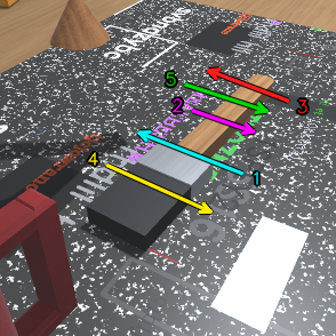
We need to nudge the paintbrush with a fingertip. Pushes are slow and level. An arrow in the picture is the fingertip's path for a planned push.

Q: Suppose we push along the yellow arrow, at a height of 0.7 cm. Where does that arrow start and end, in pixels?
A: From (107, 165) to (210, 211)

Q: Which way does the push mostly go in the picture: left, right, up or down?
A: right

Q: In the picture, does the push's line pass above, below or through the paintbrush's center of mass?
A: Below it

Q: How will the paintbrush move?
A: It slides, and turns counterclockwise by about 30° (seen from above).
